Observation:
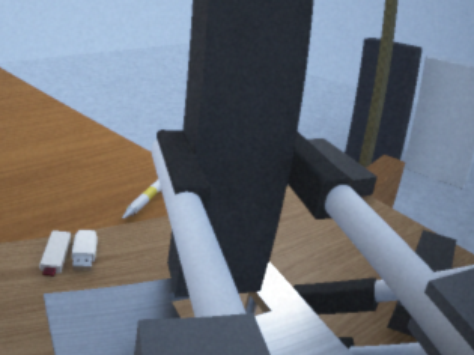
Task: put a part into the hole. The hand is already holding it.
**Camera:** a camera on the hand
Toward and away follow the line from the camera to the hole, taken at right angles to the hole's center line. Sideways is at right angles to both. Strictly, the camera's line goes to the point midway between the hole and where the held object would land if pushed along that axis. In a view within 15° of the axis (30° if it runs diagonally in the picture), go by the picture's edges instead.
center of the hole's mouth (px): [220, 303]
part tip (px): [213, 277]
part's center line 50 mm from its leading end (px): [235, 150]
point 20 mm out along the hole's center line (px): [230, 257]
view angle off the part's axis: 51°
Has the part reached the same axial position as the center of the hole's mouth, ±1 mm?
no
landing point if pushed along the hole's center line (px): [211, 282]
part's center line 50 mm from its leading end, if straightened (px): [235, 150]
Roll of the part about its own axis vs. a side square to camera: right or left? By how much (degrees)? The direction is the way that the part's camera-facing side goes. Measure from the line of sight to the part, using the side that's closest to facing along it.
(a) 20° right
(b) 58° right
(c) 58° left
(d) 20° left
a
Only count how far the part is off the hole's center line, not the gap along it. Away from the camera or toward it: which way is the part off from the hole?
away
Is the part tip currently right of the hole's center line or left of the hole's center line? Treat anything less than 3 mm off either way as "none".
left
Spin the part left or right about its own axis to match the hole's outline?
right
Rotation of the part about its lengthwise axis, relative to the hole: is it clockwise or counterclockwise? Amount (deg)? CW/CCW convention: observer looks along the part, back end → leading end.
clockwise, 12°
